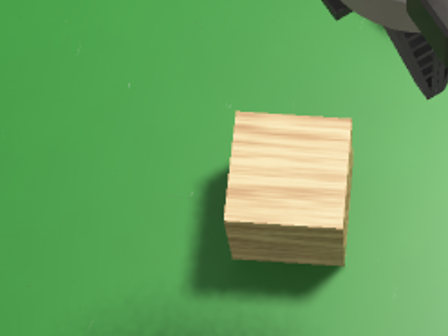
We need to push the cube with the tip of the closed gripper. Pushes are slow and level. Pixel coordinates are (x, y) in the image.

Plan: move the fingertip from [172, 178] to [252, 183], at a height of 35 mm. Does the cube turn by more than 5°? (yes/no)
no
